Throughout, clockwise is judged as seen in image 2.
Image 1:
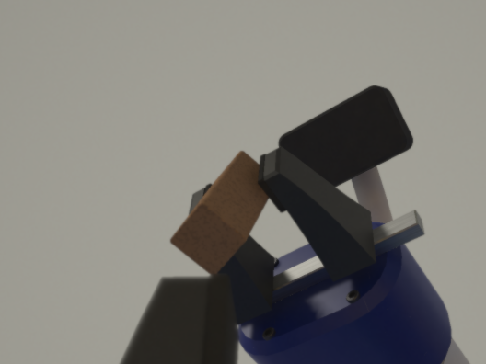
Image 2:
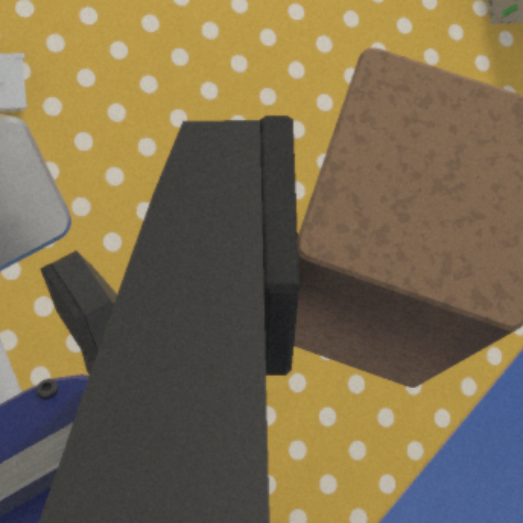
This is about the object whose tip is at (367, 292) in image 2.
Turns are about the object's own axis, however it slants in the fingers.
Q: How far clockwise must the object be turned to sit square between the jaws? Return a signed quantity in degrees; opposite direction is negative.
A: -19.8
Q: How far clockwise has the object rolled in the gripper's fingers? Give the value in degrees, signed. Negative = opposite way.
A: 19.8
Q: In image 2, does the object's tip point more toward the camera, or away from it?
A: away
